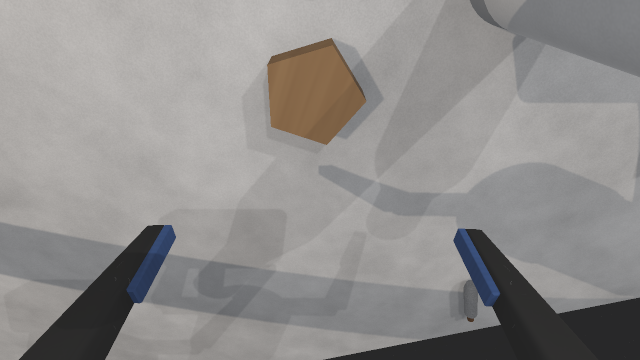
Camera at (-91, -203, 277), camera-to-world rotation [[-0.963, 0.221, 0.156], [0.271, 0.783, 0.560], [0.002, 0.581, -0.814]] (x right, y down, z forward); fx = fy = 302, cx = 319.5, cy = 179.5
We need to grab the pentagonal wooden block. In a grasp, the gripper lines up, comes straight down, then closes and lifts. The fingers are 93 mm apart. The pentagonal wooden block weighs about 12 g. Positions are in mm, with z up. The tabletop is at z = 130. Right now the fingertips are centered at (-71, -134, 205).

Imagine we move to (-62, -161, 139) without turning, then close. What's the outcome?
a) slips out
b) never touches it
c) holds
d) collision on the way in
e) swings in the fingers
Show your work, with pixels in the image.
Open fingertips: (181, 91) and (382, 94)
Their height above the table: 9 mm
Way in: clear.
The fingers overlap it by 6 mm from their tips.
Width at the pads: 43 mm
Once gripped, the pads press on it head-on.
Weight: about 12 g
Center of mass: (313, 93), 2 mm horizontally from the middle of where it's gripped
The pads can hold that.
Answer: c
